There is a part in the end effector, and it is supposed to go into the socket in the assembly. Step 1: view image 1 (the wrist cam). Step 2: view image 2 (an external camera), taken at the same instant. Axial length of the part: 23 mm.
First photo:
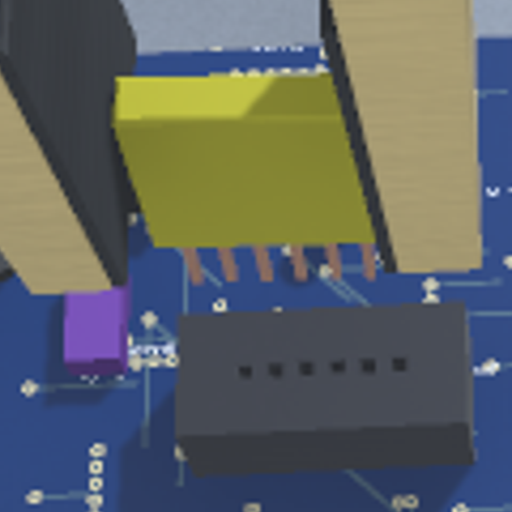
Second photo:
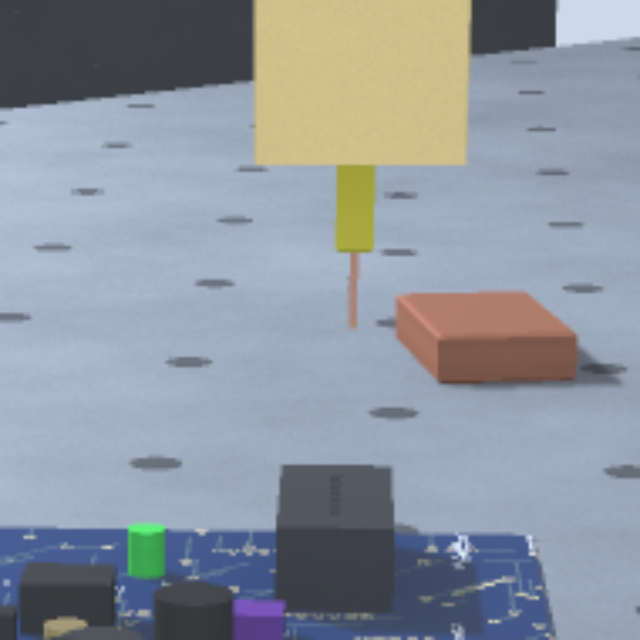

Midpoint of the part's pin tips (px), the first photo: (284, 276)
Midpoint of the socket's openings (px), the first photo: (321, 367)
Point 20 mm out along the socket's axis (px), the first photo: (282, 244)
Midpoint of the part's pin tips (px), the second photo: (352, 316)
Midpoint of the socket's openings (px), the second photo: (335, 495)
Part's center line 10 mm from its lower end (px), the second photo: (354, 212)
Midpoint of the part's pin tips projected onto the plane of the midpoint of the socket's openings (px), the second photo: (349, 496)
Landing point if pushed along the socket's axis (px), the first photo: (318, 383)
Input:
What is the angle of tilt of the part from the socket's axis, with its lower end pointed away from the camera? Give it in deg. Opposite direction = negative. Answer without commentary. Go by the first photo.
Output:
1.0
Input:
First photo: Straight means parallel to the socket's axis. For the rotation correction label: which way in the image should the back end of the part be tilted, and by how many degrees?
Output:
Left, 2.5°
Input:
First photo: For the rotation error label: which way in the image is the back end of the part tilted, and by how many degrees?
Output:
Right, 2.5°
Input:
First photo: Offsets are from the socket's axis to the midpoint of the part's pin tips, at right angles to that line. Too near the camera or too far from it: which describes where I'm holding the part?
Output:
Too near the camera.
